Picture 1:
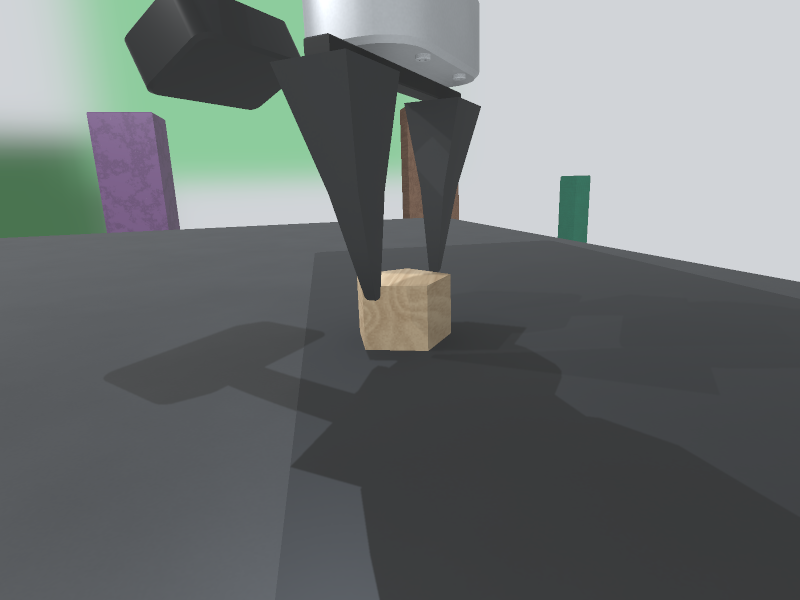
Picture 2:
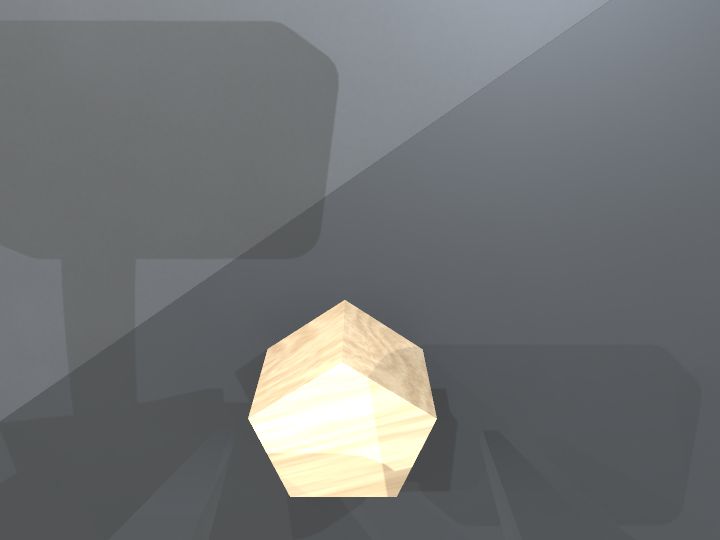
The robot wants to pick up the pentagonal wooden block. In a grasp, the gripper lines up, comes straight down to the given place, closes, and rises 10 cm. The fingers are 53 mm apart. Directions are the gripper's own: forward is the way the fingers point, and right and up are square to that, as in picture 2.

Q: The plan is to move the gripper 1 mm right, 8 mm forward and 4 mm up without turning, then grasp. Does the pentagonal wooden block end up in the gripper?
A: Yes.

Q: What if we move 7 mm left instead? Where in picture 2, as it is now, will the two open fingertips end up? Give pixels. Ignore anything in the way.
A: (197, 436) and (445, 435)
